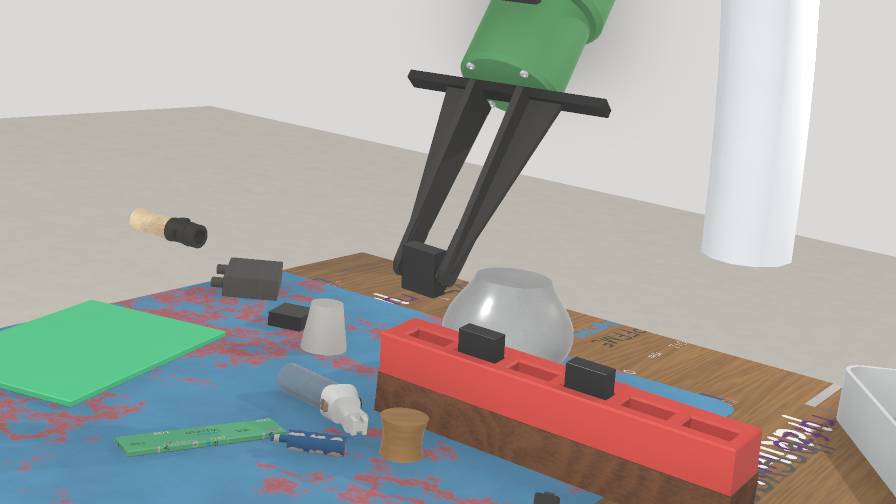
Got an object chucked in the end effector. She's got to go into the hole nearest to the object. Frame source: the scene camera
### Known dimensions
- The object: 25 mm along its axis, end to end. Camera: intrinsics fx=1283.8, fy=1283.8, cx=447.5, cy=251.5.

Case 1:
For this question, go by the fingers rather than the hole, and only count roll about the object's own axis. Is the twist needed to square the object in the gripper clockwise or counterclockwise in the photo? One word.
counterclockwise
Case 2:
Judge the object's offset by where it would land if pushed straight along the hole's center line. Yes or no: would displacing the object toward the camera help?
Yes
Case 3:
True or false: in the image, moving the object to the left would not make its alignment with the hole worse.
False
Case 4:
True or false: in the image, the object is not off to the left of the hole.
False
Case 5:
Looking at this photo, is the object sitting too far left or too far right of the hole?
It's sitting too far left.
